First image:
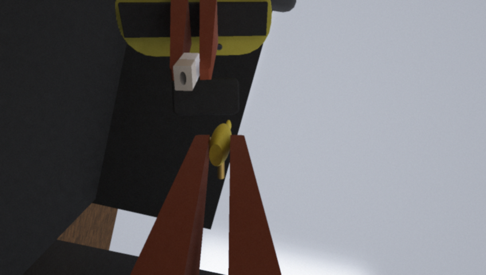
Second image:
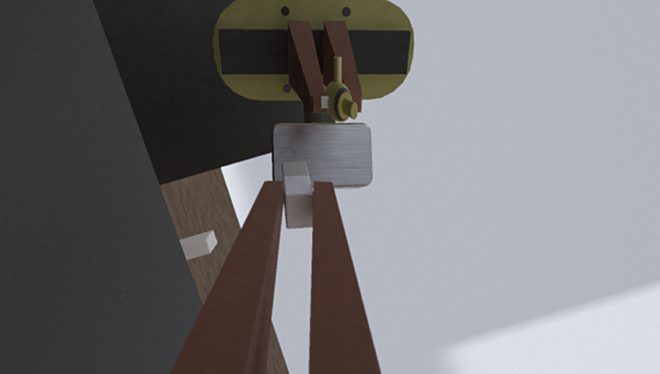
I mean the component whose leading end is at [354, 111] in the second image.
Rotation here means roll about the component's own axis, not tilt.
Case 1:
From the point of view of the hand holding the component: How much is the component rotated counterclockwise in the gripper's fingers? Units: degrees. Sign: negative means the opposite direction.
0
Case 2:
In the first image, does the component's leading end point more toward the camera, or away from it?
Away
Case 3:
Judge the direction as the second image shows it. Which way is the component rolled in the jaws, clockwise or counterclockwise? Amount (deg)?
0°
